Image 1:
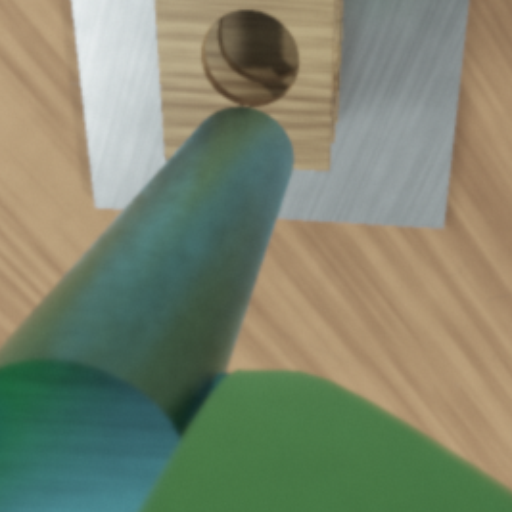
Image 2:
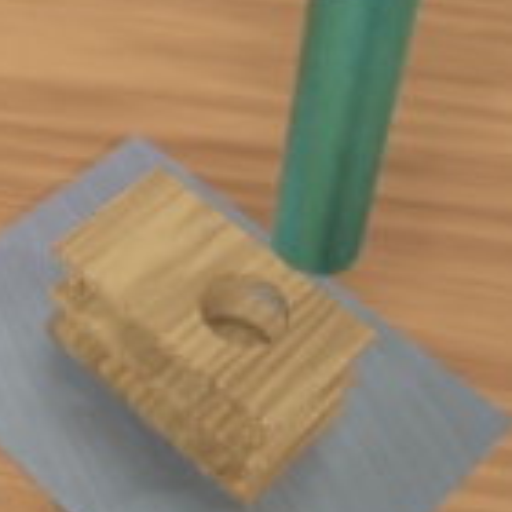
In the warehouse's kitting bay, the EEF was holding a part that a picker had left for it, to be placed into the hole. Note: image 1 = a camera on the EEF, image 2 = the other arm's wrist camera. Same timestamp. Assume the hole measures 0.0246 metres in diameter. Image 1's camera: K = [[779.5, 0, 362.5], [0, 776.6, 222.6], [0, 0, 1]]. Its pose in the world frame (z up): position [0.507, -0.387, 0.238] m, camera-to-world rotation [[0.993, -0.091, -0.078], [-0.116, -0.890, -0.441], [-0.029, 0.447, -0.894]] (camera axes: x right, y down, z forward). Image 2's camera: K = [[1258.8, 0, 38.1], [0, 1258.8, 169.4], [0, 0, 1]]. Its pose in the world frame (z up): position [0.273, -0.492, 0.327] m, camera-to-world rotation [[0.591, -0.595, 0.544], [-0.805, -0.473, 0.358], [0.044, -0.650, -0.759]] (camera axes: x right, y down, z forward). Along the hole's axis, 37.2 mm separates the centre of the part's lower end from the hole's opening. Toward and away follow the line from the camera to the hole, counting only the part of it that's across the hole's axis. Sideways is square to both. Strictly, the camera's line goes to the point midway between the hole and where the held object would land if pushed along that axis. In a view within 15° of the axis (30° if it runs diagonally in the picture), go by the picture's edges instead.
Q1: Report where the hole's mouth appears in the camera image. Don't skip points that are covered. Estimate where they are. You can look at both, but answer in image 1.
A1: (250, 59)

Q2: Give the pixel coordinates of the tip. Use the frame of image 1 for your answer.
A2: (242, 157)

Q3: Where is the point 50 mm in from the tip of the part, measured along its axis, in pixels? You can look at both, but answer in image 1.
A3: (191, 245)

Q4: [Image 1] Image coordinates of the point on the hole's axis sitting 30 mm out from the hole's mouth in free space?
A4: (228, 95)

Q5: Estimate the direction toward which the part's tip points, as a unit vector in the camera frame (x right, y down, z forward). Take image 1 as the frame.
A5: [0.01, -0.35, 0.94]

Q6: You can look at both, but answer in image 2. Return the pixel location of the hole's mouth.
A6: (244, 308)

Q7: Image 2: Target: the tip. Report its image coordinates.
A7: (315, 241)

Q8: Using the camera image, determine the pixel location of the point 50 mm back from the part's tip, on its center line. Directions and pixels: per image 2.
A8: (345, 86)

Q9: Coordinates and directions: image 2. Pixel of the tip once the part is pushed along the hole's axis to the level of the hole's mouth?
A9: (285, 325)

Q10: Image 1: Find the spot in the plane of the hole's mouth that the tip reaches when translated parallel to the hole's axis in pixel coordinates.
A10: (266, 103)

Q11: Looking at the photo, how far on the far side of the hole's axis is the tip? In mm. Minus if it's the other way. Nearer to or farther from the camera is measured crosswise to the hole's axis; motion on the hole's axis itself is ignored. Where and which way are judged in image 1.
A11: 8.2

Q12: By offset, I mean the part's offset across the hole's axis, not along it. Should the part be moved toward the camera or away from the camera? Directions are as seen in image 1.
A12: toward the camera

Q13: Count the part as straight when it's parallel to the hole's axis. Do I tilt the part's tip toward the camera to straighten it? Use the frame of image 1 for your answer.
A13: Yes.

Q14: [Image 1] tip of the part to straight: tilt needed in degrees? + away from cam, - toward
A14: -6.0°

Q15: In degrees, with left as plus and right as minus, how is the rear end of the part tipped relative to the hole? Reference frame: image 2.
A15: +5.4°

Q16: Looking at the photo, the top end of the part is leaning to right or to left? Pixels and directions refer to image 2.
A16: left
